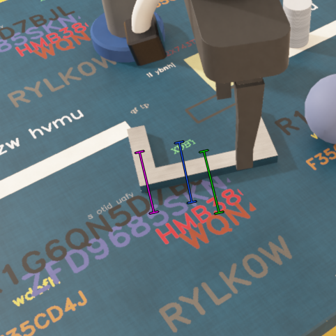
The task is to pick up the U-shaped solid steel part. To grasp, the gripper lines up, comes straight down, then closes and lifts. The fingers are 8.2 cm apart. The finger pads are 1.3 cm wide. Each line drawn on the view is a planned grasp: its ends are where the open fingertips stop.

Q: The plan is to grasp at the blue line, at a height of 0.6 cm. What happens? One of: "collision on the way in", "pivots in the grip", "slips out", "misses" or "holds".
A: holds
